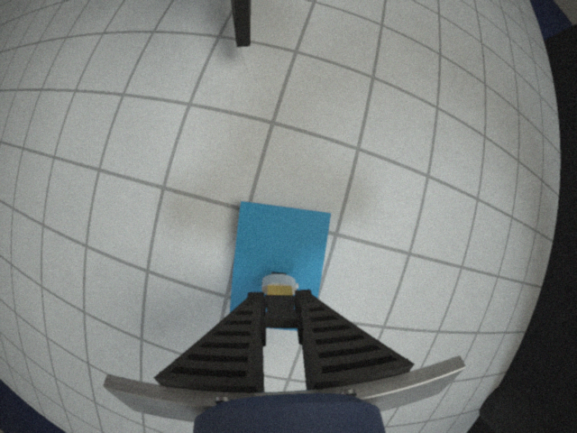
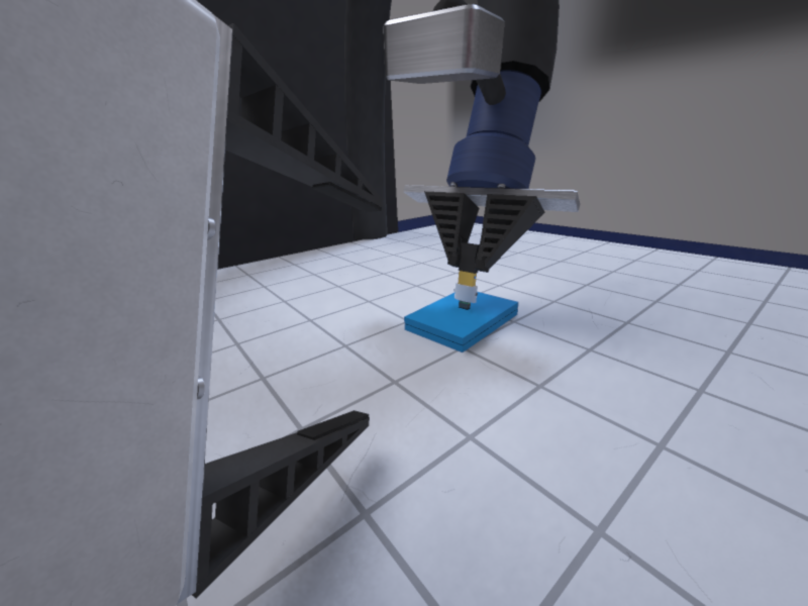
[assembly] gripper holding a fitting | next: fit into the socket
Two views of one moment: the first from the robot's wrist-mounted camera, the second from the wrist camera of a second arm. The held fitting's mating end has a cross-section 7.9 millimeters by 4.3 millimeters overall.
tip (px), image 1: (278, 276)
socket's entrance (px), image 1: (278, 276)
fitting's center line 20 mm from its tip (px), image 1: (279, 292)
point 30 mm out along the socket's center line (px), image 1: (280, 294)
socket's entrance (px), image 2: (464, 307)
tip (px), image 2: (464, 307)
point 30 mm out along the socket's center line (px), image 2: (465, 269)
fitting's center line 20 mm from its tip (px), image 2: (466, 281)
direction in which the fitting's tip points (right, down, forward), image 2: [-0.04, 0.95, 0.30]
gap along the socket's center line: 0.4 mm
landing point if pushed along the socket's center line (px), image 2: (464, 307)
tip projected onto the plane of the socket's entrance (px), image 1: (278, 276)

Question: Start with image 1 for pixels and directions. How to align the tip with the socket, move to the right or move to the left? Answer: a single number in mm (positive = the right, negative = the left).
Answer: -0.2

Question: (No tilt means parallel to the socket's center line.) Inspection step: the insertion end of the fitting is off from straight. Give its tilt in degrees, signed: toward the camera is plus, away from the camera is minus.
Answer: 7°

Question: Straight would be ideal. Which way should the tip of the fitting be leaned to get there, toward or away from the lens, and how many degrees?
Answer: Away from the lens, 7°

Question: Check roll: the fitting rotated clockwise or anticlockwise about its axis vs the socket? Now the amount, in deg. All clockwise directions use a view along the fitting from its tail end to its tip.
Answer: anticlockwise, 4 degrees

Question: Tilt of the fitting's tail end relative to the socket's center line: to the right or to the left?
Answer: left

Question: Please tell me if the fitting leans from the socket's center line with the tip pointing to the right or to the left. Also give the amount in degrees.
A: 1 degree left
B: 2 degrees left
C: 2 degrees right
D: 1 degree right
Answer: C
